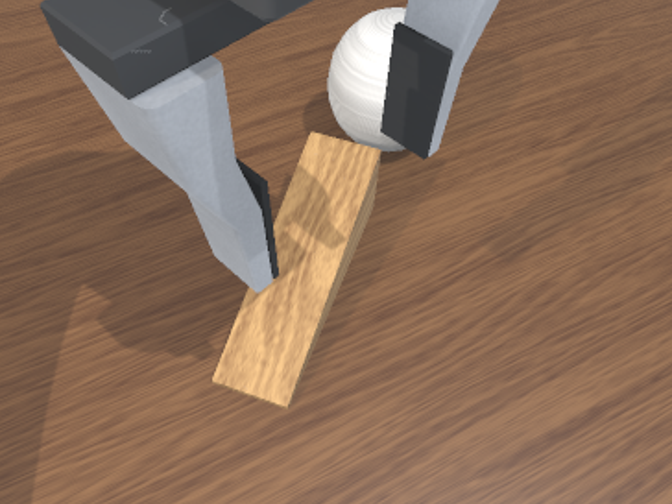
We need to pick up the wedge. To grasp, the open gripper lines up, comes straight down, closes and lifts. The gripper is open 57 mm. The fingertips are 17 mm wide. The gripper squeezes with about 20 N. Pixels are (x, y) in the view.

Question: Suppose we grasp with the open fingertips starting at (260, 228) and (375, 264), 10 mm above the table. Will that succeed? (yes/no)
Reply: yes
